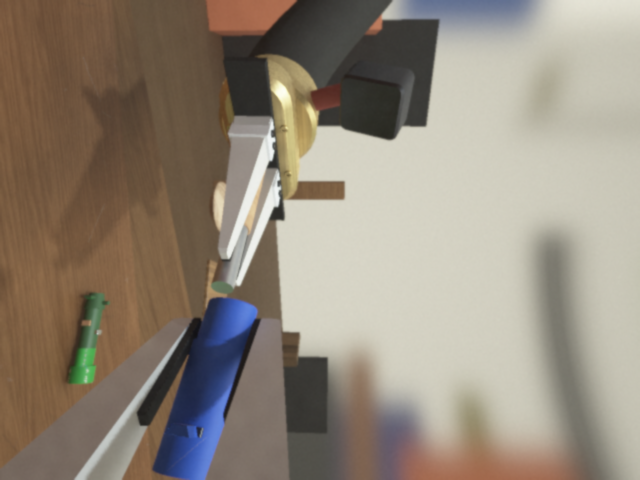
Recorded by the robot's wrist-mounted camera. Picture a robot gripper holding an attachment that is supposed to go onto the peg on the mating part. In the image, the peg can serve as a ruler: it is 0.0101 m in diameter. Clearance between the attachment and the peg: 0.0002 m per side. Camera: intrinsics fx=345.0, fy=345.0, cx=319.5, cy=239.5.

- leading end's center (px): (233, 305)
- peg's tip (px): (222, 287)
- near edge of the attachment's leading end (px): (235, 298)
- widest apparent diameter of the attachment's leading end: 49 px
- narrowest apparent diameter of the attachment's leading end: 13 px
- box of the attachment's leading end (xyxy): [209, 296, 257, 313]
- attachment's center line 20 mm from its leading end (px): (215, 371)
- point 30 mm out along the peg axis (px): (204, 352)
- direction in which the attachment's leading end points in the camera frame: [0.15, -0.87, 0.47]
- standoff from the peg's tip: 28.0 mm
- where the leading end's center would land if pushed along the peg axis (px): (249, 239)
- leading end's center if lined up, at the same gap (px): (205, 347)
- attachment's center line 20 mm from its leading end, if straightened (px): (218, 368)
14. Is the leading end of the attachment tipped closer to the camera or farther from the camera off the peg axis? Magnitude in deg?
13 degrees closer
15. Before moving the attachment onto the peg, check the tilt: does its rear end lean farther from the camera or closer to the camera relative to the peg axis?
farther
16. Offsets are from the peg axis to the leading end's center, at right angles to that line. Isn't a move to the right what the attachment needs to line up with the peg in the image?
No
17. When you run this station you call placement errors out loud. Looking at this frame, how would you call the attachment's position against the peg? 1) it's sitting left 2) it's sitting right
2
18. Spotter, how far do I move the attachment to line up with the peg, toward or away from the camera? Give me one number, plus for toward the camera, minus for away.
-37.8 mm
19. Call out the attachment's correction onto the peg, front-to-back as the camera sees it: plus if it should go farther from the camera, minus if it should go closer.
+37.8 mm
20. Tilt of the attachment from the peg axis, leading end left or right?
right
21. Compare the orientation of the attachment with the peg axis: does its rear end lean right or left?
left
